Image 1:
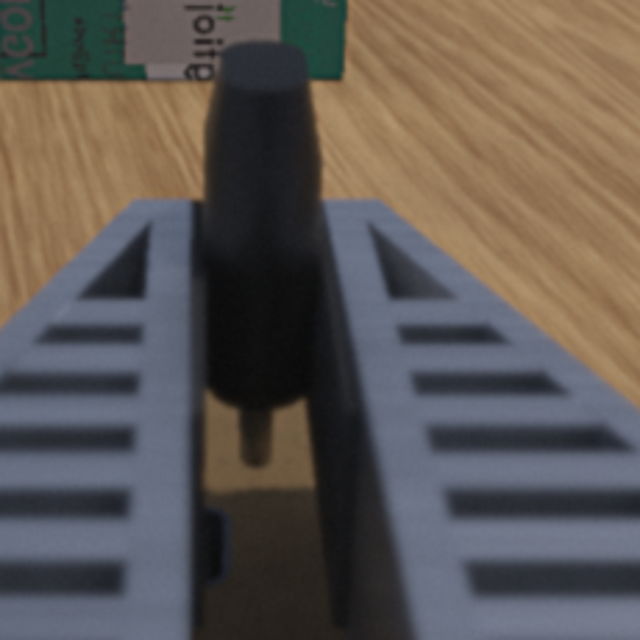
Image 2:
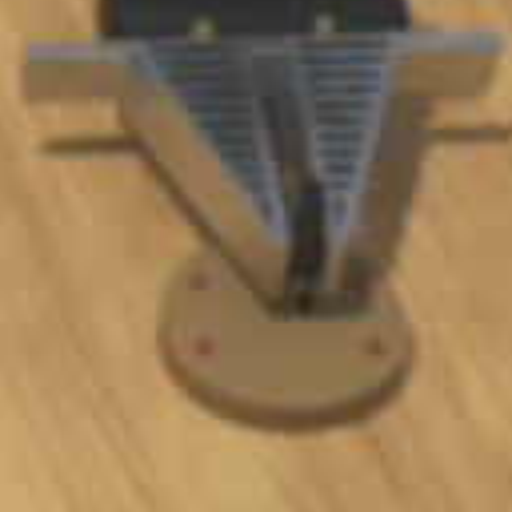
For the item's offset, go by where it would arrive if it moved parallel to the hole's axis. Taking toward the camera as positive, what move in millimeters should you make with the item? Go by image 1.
2.7 mm
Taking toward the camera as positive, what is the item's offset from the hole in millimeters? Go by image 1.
-2.7 mm
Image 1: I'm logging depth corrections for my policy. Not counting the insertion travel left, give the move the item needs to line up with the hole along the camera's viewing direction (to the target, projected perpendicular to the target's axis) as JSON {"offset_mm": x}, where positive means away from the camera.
{"offset_mm": -2.7}
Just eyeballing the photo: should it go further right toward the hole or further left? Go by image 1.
It should go further left.
